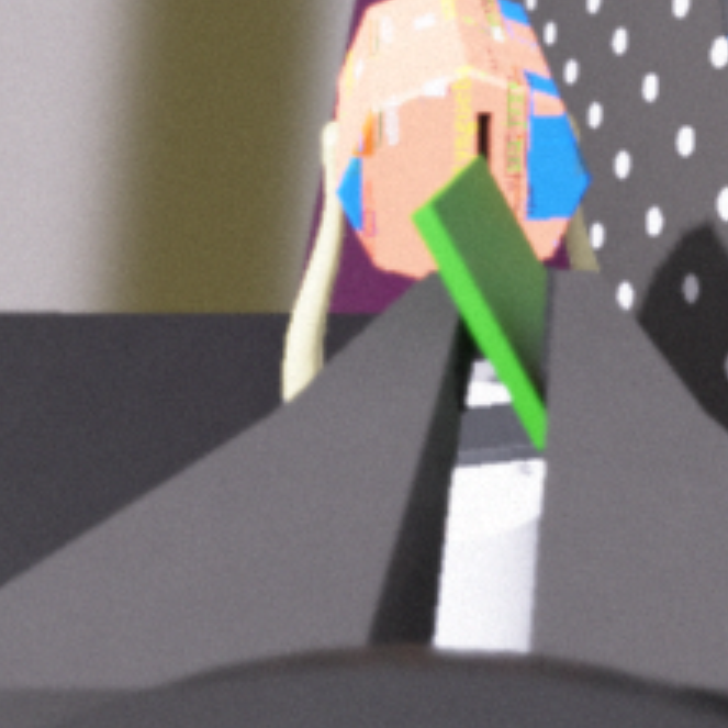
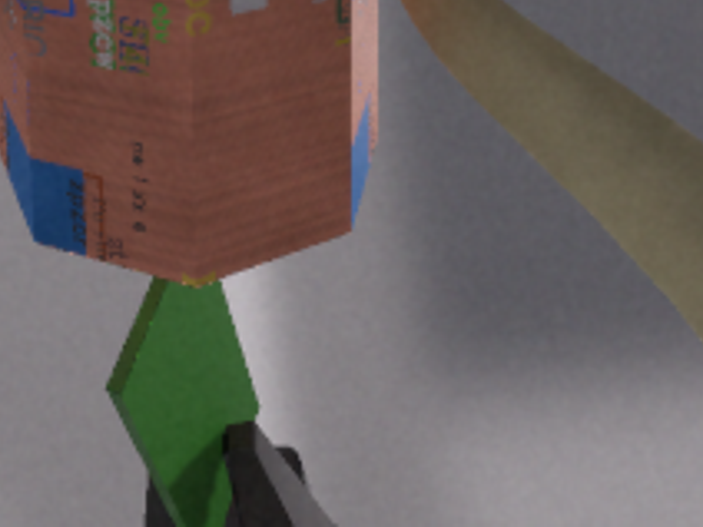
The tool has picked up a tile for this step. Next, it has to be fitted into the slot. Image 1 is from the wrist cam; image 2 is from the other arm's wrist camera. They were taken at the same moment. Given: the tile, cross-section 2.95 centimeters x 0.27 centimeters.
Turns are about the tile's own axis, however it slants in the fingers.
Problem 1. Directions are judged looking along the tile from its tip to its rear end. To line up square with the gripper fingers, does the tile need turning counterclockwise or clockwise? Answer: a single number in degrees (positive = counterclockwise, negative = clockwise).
28.6
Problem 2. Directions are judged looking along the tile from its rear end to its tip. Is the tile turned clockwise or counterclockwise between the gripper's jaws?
Counterclockwise
